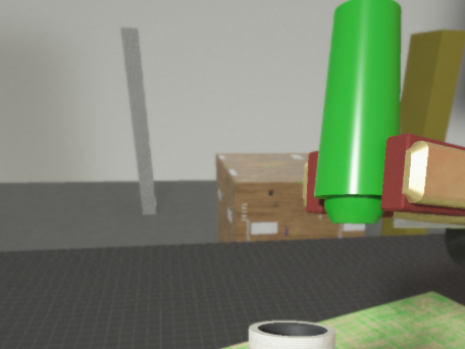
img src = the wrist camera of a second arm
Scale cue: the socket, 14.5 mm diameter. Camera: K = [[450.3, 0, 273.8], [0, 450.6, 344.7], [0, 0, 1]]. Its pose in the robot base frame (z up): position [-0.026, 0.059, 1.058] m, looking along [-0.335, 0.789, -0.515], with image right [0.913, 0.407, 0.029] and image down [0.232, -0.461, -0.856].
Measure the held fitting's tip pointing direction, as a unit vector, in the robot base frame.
[0.12, -0.26, -0.96]

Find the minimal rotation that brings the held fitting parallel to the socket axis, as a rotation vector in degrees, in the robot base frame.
[-1, 0, 0]

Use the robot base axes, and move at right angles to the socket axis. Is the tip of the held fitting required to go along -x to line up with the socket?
Yes

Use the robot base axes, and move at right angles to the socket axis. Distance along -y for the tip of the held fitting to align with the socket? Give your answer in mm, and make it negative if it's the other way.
13.3

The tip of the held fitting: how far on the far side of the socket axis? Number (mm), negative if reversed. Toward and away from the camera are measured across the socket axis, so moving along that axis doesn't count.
10.4

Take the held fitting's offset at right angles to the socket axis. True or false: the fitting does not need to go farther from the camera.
True

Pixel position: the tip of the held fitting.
(354, 223)

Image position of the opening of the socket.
(292, 328)

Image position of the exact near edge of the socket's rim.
(290, 335)

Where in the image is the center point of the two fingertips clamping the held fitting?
(350, 178)

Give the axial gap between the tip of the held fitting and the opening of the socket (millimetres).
23.8 mm

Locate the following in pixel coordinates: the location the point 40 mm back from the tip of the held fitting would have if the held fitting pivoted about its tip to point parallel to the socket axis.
(368, 28)

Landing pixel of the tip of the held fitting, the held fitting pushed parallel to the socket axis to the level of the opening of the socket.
(346, 323)
